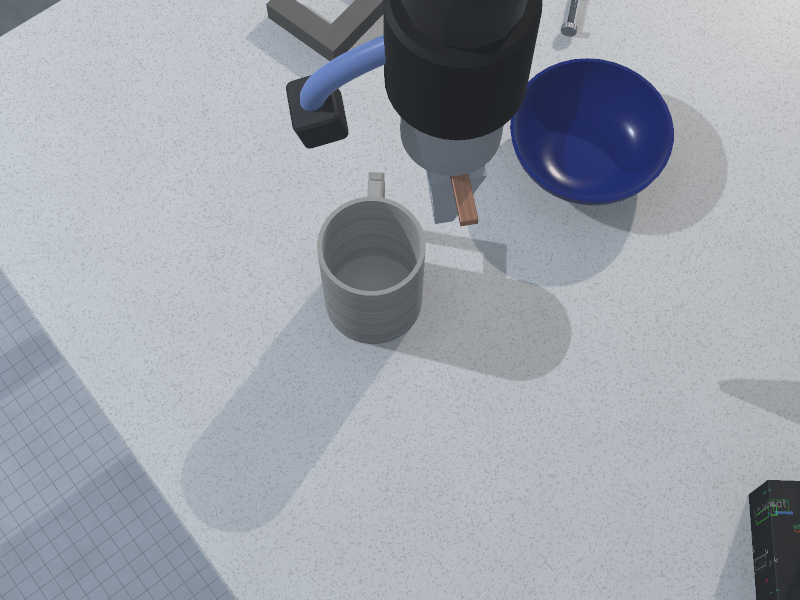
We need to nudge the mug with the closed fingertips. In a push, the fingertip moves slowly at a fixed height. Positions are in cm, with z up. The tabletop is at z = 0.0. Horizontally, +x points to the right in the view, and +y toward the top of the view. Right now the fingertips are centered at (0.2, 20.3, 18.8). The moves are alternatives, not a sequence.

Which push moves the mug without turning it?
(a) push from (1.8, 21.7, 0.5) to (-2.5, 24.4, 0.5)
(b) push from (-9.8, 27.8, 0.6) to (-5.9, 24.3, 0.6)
(b)

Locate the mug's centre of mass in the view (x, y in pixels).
(373, 269)
